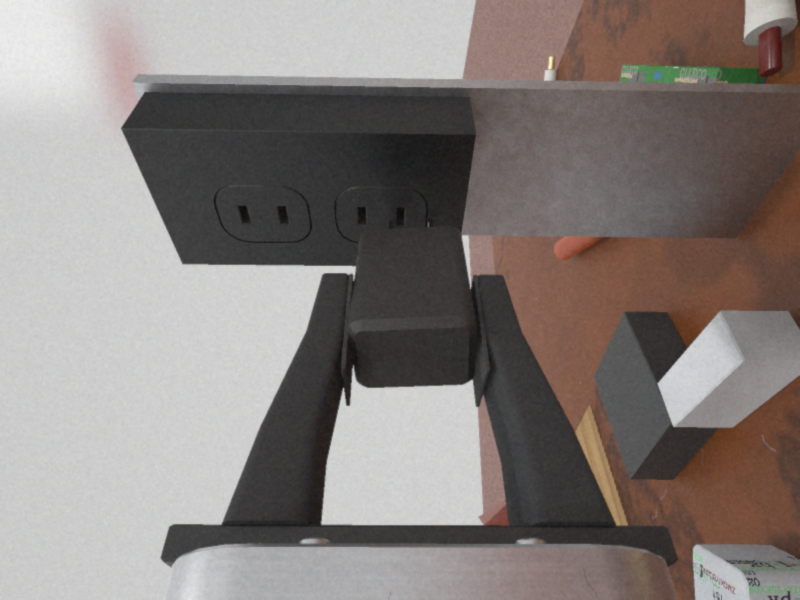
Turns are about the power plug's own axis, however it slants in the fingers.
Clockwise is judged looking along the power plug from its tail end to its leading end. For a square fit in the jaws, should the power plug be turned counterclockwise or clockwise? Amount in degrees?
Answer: Clockwise, 4 degrees

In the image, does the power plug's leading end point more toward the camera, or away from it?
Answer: Away
